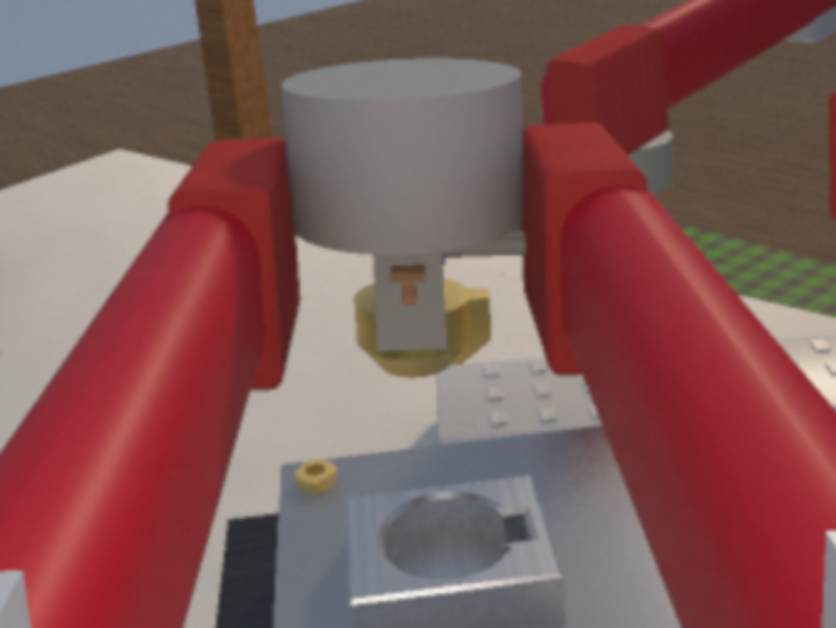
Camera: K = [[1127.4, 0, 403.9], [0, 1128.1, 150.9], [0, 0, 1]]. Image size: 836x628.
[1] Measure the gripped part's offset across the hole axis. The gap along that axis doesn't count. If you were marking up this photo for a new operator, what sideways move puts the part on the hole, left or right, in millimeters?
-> Right, 1.9 mm

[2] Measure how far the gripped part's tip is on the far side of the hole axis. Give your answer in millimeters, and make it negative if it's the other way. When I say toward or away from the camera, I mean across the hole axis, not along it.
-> +4.1

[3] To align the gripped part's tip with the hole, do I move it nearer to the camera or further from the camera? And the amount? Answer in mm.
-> Nearer, 4.1 mm

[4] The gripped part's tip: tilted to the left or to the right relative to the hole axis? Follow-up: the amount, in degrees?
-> Left, 3°

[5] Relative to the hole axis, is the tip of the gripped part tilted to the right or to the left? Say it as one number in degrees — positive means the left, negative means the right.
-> +3

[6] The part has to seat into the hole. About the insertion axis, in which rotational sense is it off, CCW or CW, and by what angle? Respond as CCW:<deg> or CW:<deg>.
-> CW:5

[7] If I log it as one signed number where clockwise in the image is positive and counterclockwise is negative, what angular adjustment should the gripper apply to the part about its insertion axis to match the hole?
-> -5°

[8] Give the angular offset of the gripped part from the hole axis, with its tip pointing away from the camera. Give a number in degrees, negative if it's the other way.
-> -5

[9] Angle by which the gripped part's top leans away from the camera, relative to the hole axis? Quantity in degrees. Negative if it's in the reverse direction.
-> +5

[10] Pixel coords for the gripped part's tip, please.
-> [415, 363]

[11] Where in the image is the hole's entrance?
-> [446, 533]

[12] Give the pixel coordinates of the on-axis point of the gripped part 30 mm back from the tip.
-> [403, 126]

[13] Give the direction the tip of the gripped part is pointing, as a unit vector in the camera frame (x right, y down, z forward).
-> [0.05, 0.97, 0.23]

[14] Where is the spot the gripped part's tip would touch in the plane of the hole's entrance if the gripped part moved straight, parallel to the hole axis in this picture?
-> [429, 514]

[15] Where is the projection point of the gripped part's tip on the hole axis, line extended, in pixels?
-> [432, 378]

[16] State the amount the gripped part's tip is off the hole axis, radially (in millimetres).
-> 4.6 mm
